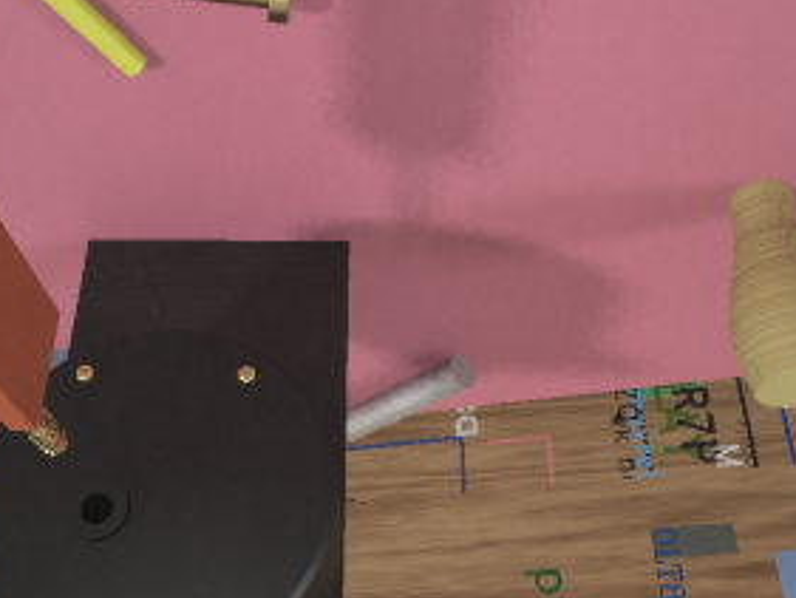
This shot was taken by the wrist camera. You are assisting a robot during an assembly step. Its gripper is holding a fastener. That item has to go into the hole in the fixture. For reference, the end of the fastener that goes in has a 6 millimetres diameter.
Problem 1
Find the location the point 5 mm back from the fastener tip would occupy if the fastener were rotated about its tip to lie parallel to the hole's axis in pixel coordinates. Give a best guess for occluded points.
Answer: (47, 433)
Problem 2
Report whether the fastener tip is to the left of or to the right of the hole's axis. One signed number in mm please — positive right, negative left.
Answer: -5.9
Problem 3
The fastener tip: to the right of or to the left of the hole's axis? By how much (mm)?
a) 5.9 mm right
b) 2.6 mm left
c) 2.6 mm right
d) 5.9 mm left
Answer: d
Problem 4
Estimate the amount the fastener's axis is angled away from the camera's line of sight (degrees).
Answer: 29
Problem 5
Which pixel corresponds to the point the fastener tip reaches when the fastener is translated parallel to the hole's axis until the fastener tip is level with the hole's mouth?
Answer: (77, 466)
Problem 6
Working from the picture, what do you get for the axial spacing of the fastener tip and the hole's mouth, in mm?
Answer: 15.5
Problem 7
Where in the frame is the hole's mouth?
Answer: (97, 508)
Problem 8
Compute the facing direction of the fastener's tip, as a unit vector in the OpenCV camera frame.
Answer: [-0.02, 0.44, 0.90]
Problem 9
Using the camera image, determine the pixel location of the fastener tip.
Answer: (55, 442)
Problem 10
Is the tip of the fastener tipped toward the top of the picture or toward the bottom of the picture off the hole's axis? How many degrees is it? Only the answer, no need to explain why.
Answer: 0°
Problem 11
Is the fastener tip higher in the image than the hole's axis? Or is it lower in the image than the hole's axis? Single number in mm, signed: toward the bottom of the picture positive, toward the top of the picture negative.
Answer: -9.9
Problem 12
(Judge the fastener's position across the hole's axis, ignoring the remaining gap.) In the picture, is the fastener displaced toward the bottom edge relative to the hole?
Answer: No
